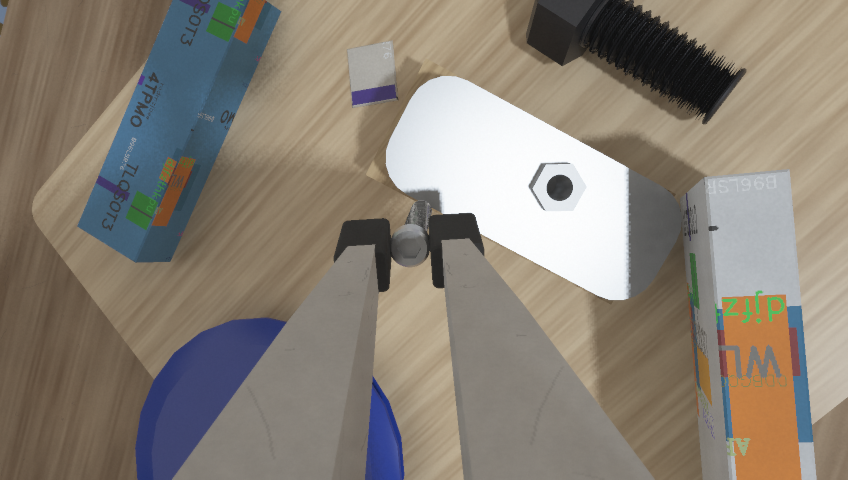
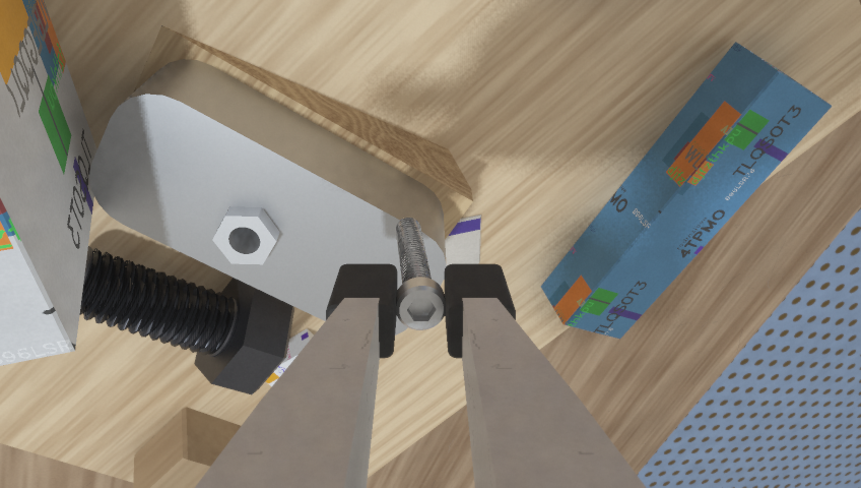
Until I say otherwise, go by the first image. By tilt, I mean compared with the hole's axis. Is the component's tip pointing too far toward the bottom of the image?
No
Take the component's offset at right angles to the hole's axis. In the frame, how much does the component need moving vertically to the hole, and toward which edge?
6.2 mm, toward the top edge
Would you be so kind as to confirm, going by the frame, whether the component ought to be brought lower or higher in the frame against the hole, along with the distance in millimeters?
Higher, 6.2 mm
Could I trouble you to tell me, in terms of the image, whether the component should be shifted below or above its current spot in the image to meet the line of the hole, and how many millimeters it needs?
Above, 6.2 mm
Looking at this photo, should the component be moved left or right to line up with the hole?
It should be moved right.
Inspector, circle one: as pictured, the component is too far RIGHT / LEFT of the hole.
Left
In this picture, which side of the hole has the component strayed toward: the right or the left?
It has strayed toward the left.
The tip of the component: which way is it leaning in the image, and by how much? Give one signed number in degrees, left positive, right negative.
-4.1°
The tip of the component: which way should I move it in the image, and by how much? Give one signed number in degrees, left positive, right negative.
4.1°
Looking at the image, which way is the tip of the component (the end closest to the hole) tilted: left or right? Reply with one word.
right
